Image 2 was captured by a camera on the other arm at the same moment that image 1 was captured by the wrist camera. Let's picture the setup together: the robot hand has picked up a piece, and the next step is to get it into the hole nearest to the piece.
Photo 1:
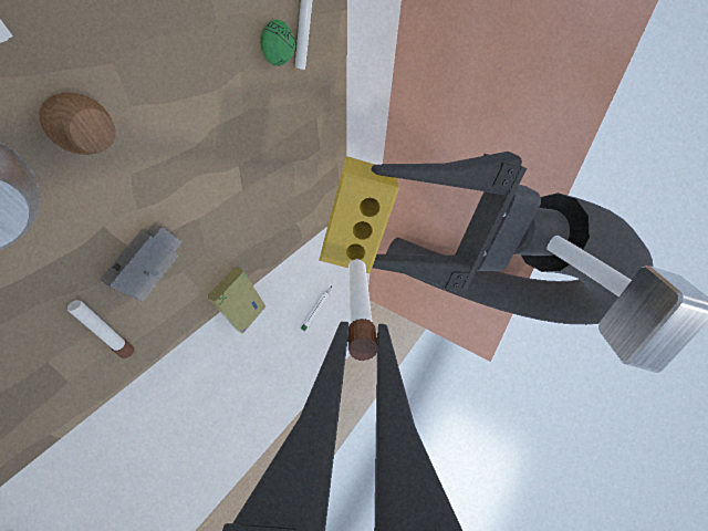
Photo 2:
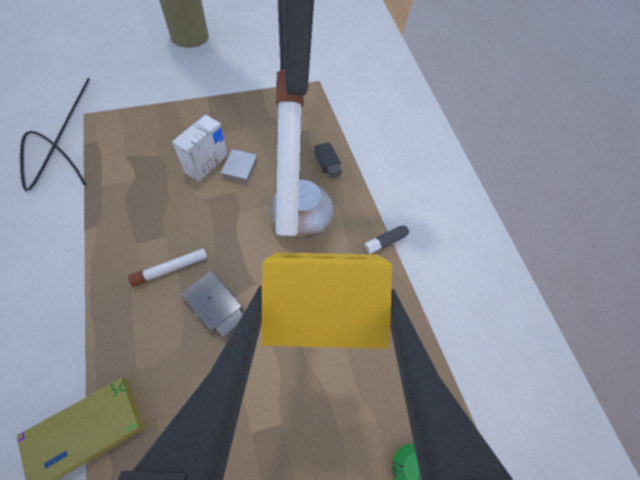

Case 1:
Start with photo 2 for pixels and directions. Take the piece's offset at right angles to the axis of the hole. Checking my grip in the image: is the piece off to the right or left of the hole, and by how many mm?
Left, 3.5 mm

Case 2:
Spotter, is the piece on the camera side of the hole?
Yes

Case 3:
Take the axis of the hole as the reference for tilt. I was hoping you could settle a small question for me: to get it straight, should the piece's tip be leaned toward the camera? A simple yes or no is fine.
Yes

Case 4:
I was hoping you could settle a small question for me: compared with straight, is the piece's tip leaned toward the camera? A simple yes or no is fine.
No
